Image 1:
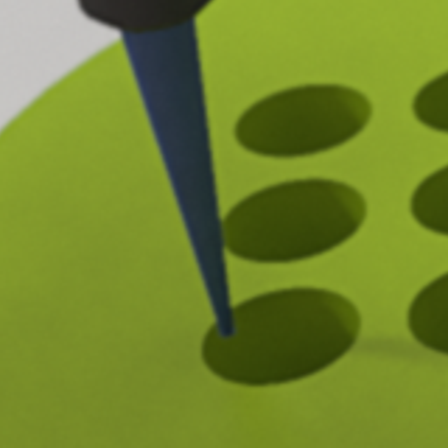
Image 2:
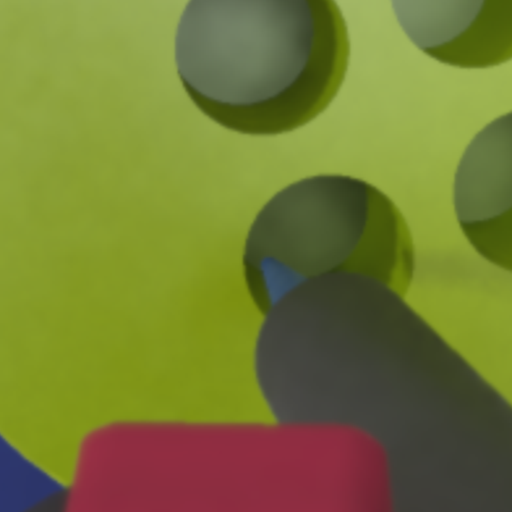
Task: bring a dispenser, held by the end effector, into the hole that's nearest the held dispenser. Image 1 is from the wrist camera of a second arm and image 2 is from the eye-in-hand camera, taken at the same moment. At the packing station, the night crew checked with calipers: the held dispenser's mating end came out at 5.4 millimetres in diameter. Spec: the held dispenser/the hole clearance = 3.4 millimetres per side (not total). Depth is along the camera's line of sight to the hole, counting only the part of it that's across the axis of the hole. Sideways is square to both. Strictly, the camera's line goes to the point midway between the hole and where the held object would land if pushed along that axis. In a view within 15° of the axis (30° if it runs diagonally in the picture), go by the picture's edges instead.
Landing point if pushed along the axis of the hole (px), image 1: (228, 334)
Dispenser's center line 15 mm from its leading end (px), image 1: (191, 174)

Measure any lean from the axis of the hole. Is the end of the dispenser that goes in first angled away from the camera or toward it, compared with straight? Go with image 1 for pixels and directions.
away

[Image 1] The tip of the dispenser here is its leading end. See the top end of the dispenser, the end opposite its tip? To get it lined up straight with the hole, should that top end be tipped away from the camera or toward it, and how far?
Away from the camera, 2.7 degrees.
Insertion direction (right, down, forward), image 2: [-0.21, -0.09, 0.97]
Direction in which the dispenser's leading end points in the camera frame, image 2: [-0.27, -0.11, 0.96]
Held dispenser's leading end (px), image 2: (269, 264)
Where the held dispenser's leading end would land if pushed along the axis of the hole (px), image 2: (269, 264)
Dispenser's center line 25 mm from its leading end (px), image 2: (324, 336)

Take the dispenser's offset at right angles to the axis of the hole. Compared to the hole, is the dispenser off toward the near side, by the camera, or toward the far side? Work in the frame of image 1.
Toward the far side, 2.0 mm.

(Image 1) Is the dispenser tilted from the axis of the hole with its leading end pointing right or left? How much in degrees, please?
2.5° left

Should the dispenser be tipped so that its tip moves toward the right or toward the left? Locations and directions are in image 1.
Its tip should move toward the right.
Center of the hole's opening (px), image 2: (329, 259)
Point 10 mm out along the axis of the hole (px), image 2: (344, 282)
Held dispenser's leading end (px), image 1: (227, 332)
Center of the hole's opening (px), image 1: (281, 335)
